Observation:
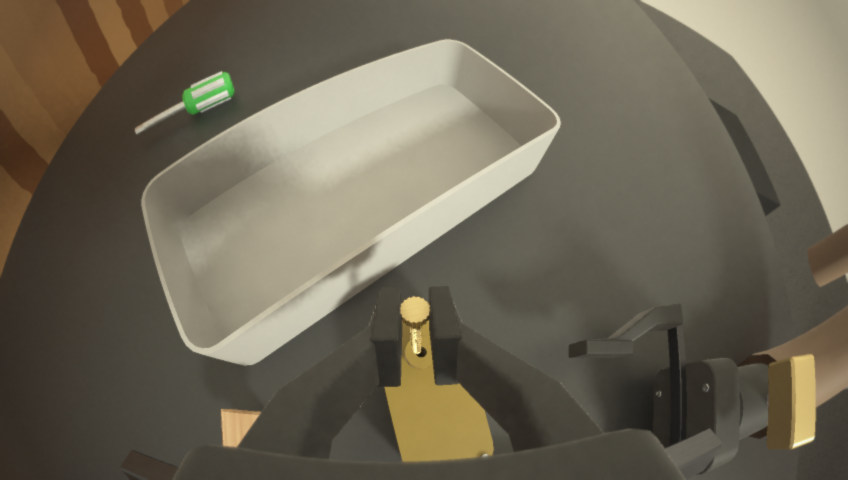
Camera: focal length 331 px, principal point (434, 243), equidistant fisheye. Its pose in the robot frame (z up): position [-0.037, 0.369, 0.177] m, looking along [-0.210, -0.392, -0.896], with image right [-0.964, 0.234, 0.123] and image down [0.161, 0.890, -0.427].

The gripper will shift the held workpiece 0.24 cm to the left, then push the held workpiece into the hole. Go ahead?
Not yet. That move goes the wrong way. Tilt the held workpiece's rear end 5° to the right and 16° toward the bottom of the picture, pivoting on its tip. Shift the held workpiece 0.24 cm to the right. Then guide it straight in.
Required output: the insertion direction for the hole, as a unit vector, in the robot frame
[0.00, 0.00, -1.00]
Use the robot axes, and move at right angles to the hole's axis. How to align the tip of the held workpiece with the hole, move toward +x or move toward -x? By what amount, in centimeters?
-x, 0.22 cm
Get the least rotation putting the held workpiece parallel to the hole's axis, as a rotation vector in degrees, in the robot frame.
[-17, -1, 0]
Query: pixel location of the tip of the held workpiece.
(416, 349)
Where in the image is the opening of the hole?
(421, 352)
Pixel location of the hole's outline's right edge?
(426, 352)
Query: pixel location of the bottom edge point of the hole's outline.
(421, 357)
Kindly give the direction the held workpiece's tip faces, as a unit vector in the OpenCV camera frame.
[-0.03, 0.66, 0.75]
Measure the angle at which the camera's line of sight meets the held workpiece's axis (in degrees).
23°
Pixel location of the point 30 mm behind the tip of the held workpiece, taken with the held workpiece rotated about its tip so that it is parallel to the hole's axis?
(423, 337)
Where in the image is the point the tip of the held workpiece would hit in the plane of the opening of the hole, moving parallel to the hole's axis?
(415, 351)
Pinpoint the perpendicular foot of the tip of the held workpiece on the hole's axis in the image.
(422, 350)
